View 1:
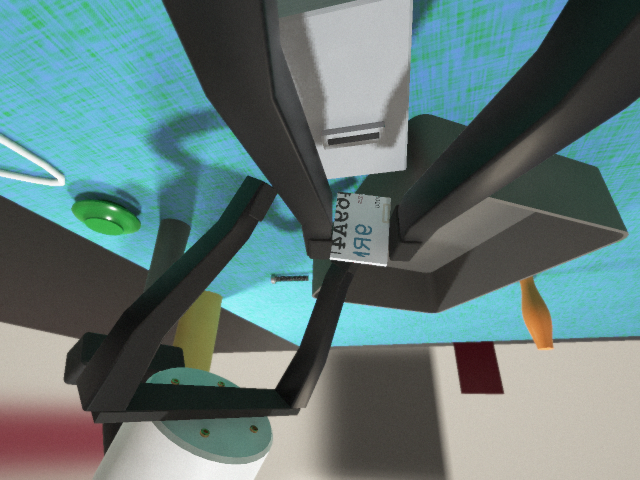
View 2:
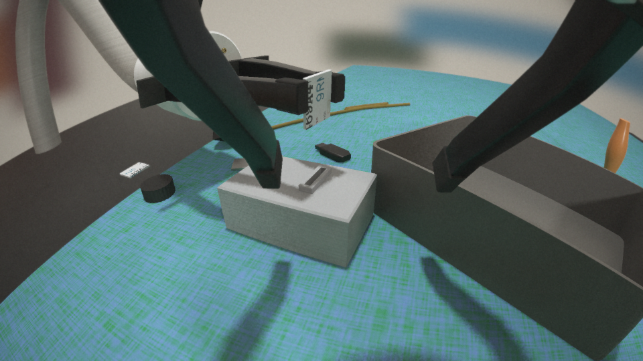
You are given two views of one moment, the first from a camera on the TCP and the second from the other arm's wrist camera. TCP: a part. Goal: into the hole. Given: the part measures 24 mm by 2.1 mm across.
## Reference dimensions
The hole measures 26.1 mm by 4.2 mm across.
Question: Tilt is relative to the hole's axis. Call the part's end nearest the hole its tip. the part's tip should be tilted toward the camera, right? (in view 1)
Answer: no

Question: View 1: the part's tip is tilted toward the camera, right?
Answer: yes

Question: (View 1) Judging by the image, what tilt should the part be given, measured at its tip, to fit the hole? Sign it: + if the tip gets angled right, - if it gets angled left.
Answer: -7°

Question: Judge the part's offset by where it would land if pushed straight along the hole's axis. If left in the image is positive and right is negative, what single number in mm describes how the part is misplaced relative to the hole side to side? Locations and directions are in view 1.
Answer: -4 mm

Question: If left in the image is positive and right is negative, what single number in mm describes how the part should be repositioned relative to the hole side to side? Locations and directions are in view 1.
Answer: +4 mm

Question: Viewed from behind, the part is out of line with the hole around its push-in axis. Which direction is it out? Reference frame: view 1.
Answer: Clockwise

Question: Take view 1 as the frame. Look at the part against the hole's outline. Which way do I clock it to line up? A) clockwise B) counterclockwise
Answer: B
